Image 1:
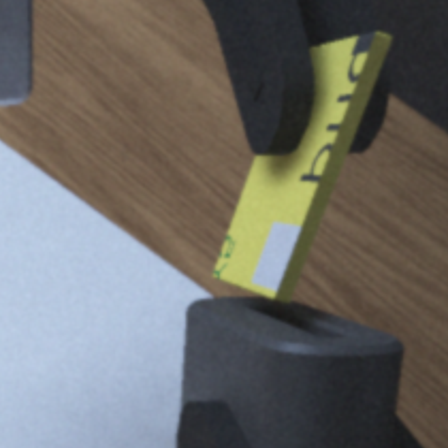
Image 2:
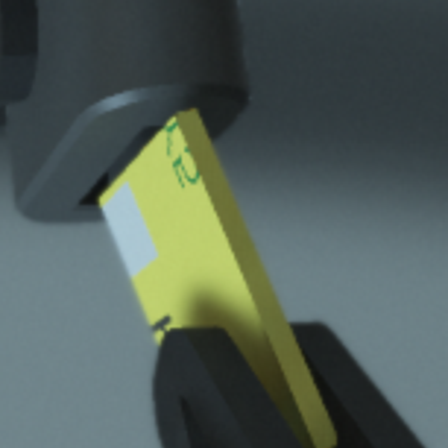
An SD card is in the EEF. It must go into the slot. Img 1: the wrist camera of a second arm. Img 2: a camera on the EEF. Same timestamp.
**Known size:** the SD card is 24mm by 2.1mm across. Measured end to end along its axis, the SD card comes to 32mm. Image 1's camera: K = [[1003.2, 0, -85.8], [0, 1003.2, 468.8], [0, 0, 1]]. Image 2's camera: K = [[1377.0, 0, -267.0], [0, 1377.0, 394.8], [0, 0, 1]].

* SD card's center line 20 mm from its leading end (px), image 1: (303, 140)

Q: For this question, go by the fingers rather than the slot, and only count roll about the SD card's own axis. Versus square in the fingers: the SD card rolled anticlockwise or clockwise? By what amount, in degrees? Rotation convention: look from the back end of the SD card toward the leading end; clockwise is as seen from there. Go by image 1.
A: 0°
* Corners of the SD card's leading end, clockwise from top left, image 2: (173, 114), (195, 106), (116, 191), (97, 198)
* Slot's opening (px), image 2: (127, 171)

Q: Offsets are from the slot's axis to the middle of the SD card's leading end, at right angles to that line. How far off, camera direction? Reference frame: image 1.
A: 9.8 mm too far from the camera.
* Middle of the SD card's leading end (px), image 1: (247, 289)

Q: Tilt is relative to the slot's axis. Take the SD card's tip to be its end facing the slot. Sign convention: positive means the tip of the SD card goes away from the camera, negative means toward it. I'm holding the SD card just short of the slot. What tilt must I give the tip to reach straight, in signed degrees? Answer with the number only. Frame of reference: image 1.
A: 6

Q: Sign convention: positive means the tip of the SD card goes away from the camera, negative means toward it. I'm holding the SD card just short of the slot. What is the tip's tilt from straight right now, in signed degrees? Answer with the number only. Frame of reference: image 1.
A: -6

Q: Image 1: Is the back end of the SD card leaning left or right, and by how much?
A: Right, 16°

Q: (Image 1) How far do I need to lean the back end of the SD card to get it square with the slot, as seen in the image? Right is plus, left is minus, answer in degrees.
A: -16°
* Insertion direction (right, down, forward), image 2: [-0.05, -0.98, 0.17]
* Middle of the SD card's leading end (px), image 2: (142, 156)
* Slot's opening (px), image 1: (295, 318)
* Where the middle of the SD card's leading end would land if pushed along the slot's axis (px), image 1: (245, 306)
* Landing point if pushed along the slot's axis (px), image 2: (140, 134)
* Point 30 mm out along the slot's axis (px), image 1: (319, 62)
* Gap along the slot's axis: 2.3 mm
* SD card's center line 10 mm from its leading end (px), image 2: (182, 251)
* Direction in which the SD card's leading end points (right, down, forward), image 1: [-0.27, 0.92, 0.28]
